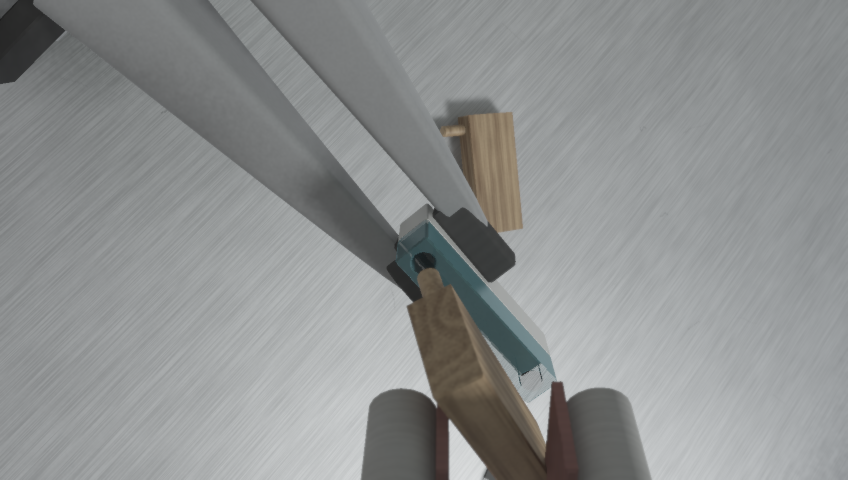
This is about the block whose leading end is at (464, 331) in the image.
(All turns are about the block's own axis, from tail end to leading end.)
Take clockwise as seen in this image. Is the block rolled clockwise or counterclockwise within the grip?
counterclockwise
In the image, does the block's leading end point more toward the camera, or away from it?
away
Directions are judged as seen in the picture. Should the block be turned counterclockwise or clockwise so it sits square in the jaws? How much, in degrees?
23° clockwise
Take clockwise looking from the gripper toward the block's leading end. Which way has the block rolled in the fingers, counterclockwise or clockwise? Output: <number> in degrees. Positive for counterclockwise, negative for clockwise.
23
